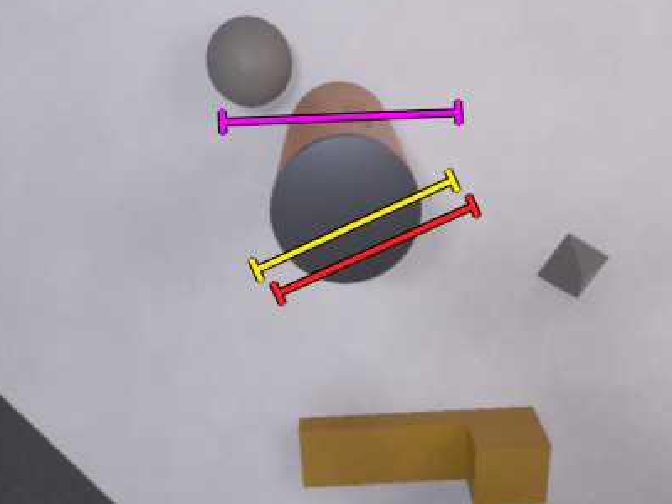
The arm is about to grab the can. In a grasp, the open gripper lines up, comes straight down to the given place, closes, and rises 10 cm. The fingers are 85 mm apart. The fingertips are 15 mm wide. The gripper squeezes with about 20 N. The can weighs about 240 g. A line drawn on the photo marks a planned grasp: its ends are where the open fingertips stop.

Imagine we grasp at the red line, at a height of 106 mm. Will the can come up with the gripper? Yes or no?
No
